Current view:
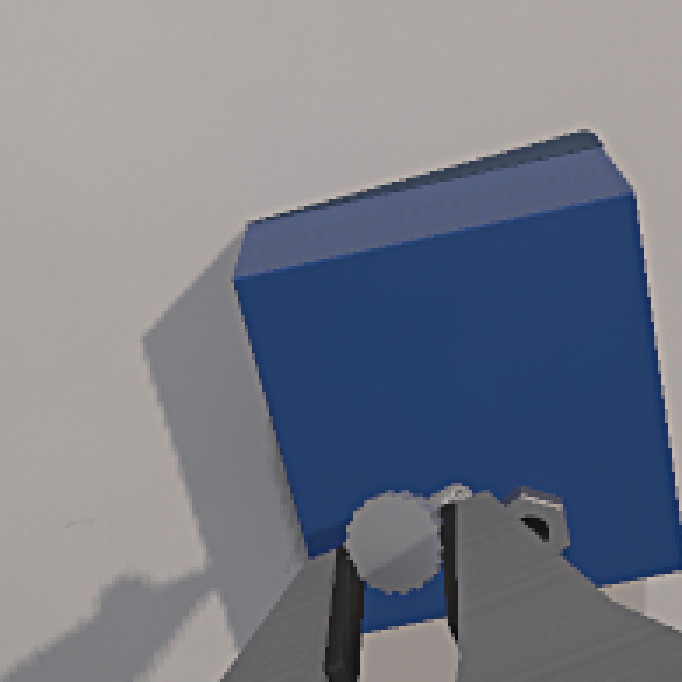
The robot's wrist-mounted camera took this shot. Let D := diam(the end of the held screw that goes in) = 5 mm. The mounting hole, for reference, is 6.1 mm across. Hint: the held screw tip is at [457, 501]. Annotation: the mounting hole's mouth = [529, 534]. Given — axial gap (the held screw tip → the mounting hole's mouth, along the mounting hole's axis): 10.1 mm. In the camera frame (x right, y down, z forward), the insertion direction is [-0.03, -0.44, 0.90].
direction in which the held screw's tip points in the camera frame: [0.28, -0.17, 0.95]
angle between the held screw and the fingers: 19°
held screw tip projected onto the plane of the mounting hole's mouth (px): [453, 471]
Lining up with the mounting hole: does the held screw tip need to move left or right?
right
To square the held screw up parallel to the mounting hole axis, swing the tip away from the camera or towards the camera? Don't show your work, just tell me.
towards
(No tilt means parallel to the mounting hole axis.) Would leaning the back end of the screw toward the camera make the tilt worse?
Yes
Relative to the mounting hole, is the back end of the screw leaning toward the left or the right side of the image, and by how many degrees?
Toward the left side, 14 degrees
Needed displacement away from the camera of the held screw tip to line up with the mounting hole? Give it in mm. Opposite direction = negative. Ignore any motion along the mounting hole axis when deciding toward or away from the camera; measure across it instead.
12
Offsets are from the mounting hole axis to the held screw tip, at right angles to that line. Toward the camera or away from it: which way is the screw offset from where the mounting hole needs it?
Toward
